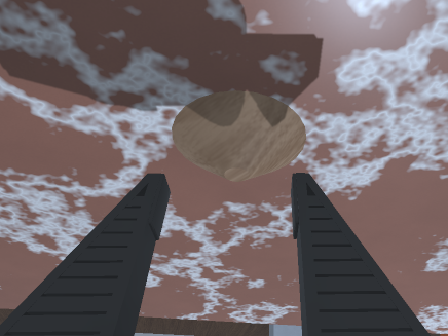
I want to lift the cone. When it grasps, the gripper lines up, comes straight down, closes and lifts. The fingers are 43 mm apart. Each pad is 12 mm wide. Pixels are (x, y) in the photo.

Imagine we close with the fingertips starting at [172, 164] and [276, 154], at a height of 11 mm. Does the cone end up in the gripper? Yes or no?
No
